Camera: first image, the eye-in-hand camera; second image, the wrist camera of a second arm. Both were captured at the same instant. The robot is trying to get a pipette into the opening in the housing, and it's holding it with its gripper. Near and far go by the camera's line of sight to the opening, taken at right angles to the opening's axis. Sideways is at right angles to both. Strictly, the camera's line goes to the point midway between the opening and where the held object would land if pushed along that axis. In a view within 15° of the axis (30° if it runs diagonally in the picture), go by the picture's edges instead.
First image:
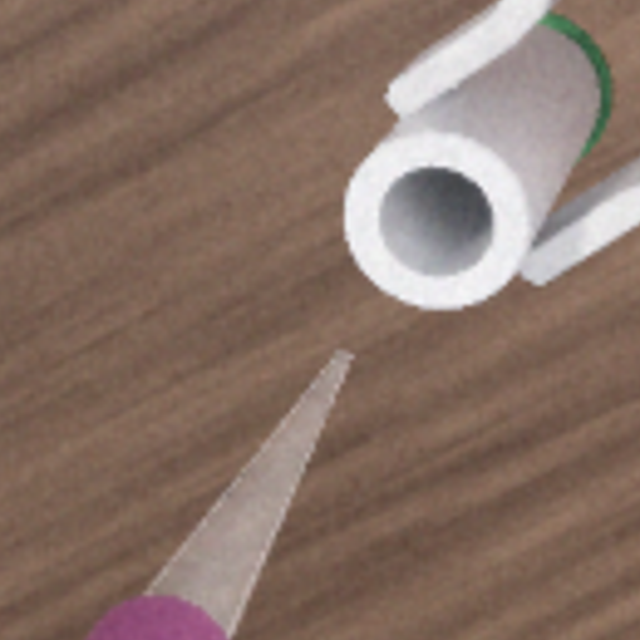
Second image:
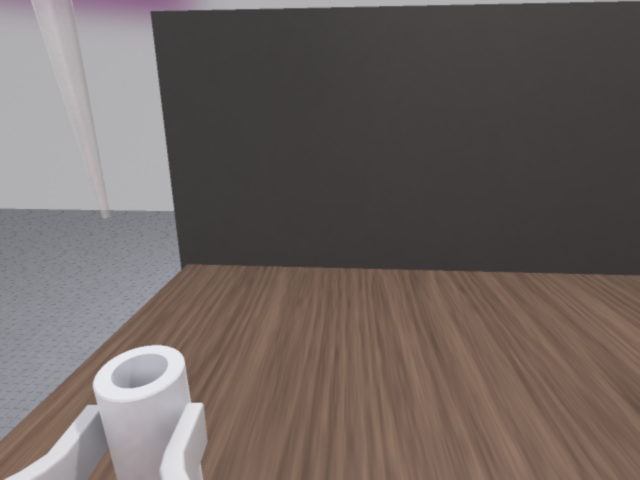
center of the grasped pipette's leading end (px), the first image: x=343, y=357
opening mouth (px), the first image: x=436, y=222
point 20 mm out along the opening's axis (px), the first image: x=390, y=288
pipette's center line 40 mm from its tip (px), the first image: x=212, y=575
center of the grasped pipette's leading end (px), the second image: x=106, y=217
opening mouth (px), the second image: x=140, y=369
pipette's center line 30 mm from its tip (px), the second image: x=67, y=63
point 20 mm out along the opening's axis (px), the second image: x=126, y=301
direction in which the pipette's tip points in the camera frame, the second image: [0.02, 0.92, 0.40]
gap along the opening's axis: 42 mm
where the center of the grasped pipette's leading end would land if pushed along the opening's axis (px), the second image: x=139, y=375
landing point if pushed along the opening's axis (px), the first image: x=448, y=206
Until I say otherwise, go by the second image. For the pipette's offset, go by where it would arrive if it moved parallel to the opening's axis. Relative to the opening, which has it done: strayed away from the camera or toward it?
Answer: toward
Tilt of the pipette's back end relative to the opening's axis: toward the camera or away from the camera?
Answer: toward
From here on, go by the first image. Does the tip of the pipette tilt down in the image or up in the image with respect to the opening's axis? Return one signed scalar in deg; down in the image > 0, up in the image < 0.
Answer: 1
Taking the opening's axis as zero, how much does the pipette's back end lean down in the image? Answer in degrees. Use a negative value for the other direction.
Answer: -1
